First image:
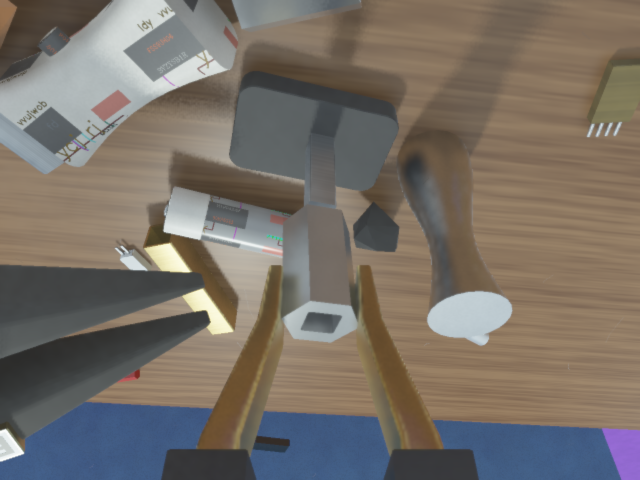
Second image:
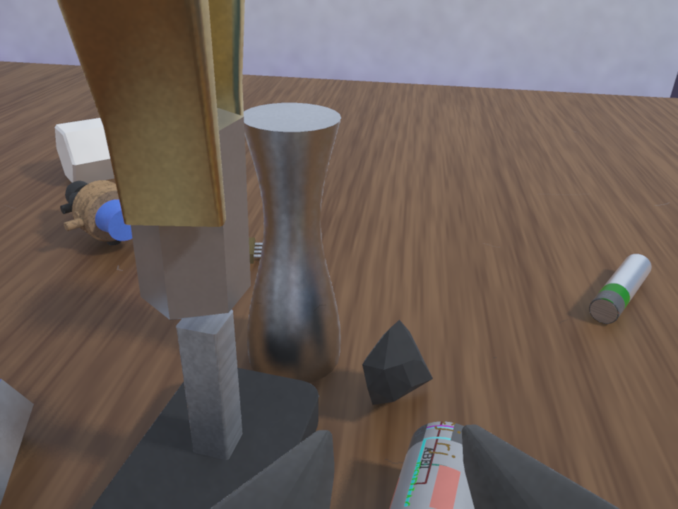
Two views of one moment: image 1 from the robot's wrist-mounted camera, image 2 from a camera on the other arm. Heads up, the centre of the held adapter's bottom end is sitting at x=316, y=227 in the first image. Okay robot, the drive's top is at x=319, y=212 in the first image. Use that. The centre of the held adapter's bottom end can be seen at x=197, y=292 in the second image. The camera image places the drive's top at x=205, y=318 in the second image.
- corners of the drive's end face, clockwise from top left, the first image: x=309, y=200, x=336, y=205, x=329, y=224, x=303, y=219
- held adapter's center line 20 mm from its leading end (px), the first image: x=318, y=275
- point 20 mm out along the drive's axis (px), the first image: x=319, y=257
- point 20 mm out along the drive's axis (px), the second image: x=196, y=237
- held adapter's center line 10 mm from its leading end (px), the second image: x=193, y=250
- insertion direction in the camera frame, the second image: [-0.03, 0.87, 0.49]
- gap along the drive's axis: 7.5 mm
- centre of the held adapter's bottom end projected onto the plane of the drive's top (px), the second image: x=200, y=321
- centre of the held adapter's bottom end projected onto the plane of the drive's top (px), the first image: x=316, y=211

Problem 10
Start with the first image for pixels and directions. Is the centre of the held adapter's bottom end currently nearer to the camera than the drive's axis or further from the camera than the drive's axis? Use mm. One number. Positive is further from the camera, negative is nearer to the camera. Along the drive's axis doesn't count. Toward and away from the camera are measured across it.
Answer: -0.8

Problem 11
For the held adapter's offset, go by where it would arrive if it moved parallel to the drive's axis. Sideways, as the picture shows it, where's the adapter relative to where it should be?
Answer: Too far left
